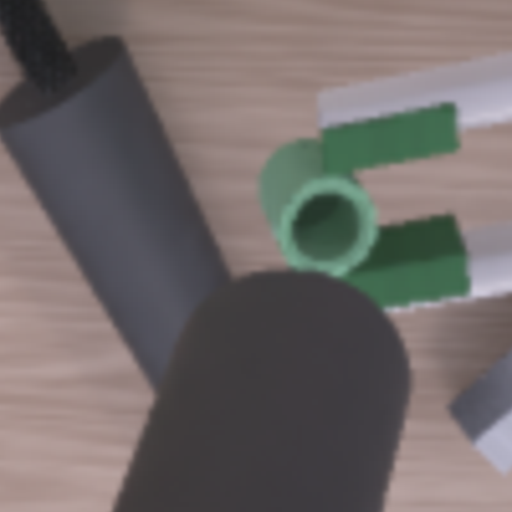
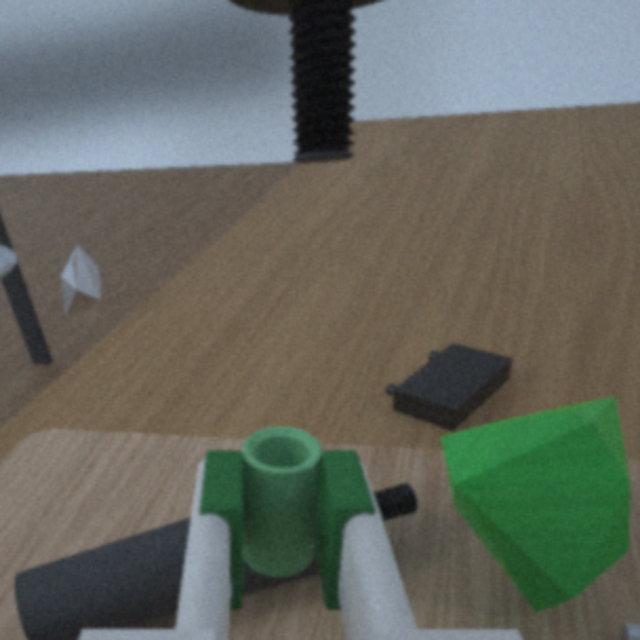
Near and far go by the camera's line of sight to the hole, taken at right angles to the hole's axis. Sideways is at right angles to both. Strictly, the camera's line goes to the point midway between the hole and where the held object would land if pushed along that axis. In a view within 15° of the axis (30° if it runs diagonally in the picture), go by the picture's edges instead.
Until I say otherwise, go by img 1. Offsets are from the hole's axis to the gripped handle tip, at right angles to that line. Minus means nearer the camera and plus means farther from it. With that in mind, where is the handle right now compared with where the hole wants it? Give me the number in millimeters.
-7.7 mm
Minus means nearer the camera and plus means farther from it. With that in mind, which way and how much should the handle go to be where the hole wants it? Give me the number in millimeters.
+7.7 mm
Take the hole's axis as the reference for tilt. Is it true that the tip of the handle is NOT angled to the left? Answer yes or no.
yes
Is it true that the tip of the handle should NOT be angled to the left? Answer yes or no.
no
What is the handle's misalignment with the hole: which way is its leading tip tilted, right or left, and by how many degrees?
Right, 16 degrees
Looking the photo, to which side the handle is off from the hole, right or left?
Left
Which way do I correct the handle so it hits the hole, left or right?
right
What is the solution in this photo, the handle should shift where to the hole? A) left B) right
B
